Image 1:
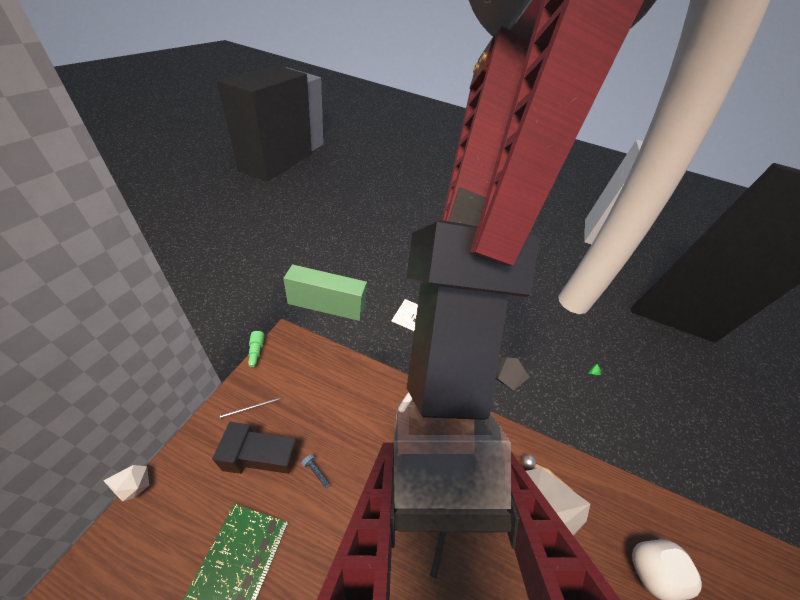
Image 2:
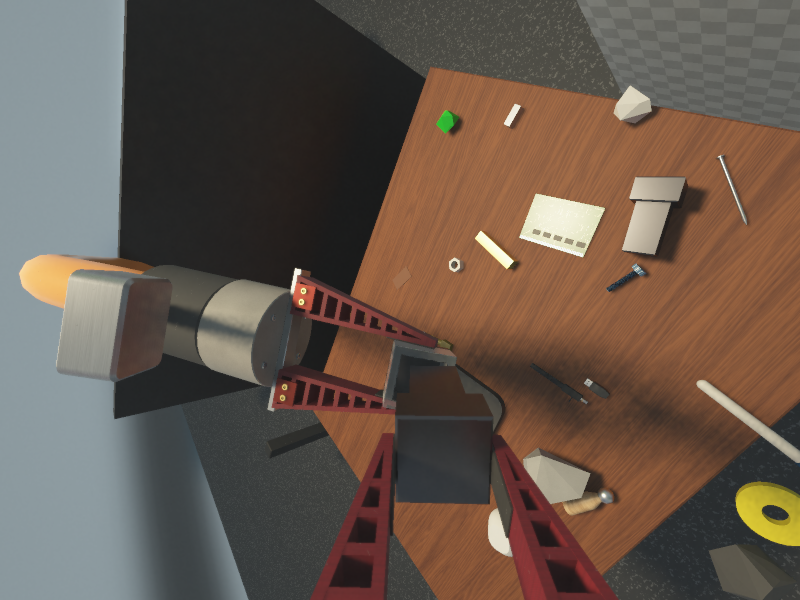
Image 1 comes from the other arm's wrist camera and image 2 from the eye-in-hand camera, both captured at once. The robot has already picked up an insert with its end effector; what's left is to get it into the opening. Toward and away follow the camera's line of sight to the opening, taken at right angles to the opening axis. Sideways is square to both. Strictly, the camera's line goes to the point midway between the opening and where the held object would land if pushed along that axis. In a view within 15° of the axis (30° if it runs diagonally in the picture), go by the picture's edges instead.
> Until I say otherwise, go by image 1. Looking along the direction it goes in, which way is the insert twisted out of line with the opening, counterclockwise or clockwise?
It's twisted 12° counterclockwise out of line.
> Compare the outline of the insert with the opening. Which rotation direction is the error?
Counterclockwise
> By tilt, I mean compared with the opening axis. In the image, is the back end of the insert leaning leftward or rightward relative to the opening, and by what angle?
Rightward, 8°
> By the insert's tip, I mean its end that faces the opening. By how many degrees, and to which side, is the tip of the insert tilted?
8° to the left
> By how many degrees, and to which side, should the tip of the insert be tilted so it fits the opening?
8° to the right
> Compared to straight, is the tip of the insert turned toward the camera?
No
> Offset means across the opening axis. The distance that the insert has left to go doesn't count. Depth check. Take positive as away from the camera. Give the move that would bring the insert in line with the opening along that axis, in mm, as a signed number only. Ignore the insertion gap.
-8
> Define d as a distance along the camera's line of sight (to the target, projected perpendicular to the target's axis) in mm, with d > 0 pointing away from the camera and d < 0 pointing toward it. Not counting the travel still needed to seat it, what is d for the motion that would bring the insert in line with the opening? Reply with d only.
-8
